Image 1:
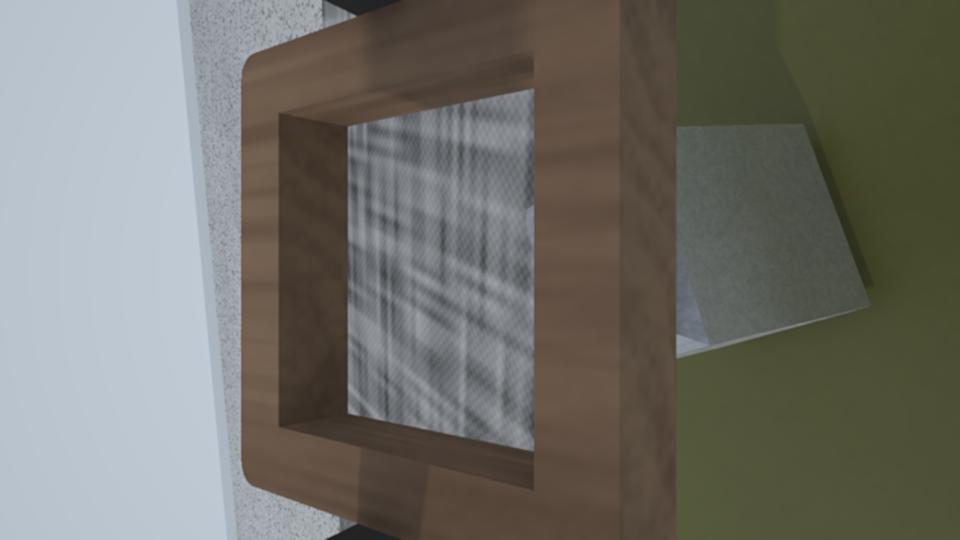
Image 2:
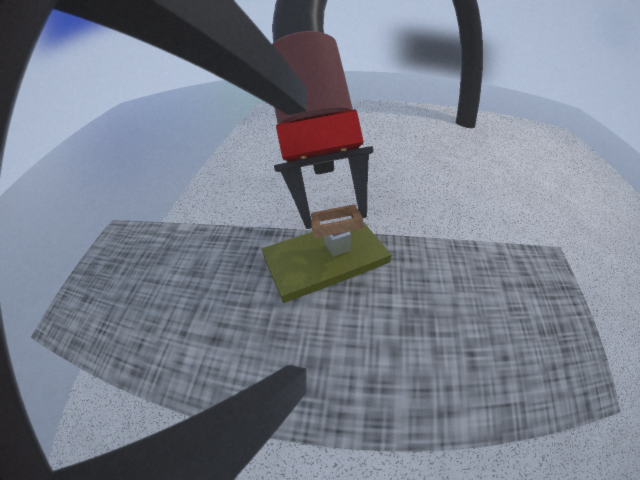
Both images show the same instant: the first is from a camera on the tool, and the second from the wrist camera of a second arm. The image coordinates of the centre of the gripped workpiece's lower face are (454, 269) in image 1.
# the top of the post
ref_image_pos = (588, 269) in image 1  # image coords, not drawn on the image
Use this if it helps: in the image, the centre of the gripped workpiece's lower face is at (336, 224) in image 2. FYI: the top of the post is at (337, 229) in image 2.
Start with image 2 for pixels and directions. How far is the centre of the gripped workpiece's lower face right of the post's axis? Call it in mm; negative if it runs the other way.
-1
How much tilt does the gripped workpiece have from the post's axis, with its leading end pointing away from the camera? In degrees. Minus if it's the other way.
-19
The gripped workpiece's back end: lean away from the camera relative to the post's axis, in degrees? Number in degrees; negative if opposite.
19
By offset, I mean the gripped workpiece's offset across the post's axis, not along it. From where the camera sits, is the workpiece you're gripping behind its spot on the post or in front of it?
In front
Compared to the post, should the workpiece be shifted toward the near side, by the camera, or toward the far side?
Toward the far side, 6 mm.
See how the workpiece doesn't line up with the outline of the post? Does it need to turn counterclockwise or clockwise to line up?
counterclockwise
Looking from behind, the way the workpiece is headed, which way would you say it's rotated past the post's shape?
Clockwise.
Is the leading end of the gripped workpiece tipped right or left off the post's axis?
Right
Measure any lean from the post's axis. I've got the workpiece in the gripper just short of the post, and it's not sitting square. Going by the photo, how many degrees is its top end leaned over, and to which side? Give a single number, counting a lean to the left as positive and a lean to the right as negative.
9°
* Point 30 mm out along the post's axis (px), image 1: (270, 317)
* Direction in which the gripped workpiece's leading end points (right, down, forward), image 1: [0.65, 0.00, 0.76]
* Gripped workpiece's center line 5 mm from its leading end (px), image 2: (335, 219)
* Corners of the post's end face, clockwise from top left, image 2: (326, 227), (340, 222), (348, 231), (333, 236)
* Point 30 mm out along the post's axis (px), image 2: (337, 204)
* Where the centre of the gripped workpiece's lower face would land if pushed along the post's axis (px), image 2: (336, 233)
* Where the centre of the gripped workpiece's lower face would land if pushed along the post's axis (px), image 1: (552, 256)
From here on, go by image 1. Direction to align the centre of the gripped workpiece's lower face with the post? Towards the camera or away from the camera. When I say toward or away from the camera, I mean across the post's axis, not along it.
Towards
